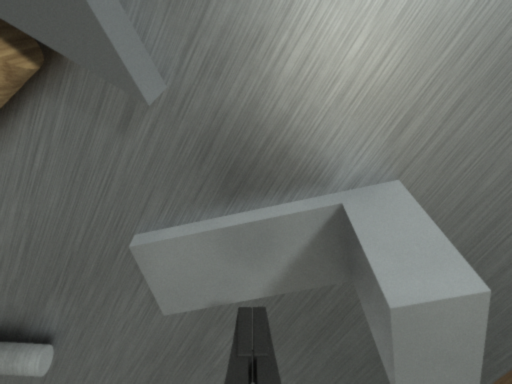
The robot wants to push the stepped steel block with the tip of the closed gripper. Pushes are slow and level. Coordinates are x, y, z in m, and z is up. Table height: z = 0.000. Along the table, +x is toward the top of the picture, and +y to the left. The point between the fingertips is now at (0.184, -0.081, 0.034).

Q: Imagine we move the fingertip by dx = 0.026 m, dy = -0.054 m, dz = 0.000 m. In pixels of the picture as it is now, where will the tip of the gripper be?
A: (390, 271)

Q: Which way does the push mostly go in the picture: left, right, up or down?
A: right

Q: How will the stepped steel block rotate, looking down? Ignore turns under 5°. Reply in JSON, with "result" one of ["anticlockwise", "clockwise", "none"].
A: {"result": "none"}
